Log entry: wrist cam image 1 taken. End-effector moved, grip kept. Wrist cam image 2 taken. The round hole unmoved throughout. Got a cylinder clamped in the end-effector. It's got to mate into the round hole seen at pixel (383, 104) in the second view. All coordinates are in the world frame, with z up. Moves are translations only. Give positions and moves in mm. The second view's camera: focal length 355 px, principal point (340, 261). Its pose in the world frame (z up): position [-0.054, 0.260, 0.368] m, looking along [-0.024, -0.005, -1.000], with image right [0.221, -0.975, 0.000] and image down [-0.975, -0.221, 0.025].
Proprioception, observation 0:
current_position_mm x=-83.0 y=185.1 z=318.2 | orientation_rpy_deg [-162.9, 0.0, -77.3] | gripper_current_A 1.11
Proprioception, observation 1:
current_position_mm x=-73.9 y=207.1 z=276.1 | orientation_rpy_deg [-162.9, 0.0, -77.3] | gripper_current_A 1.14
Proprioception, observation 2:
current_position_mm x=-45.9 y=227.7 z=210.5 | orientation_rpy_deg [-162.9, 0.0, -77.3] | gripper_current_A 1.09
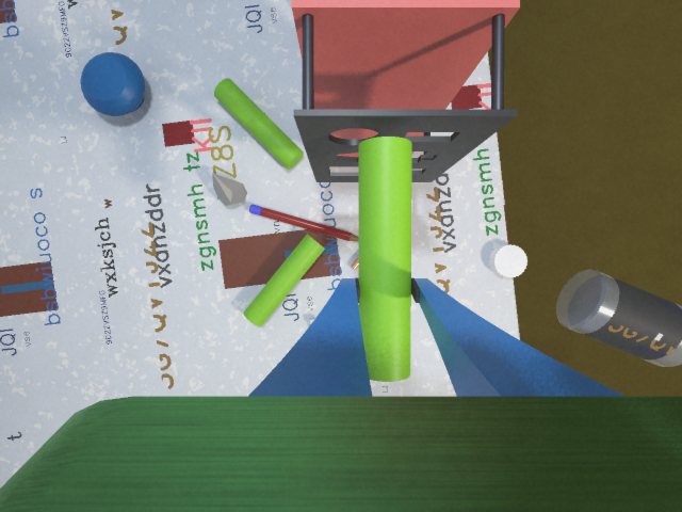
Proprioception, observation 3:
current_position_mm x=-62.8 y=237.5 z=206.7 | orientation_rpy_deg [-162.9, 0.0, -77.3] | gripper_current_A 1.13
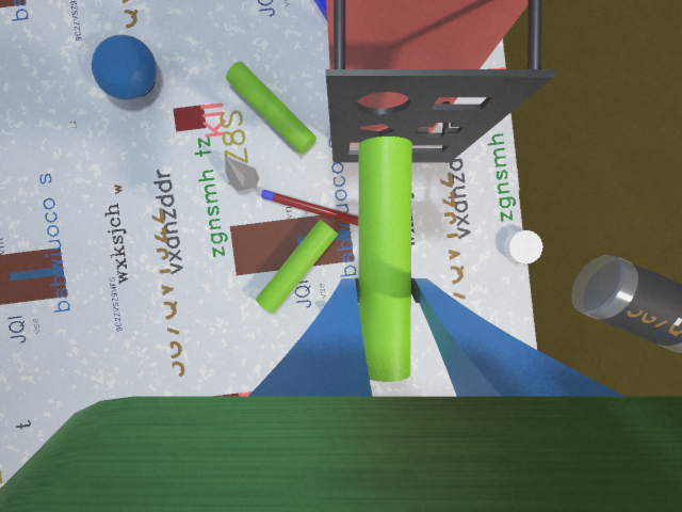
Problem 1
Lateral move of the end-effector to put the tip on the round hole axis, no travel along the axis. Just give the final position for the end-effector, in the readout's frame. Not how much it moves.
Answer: x=-62.8 y=237.4 z=198.5
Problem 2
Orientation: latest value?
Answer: [-162.9, 0.0, -77.3]
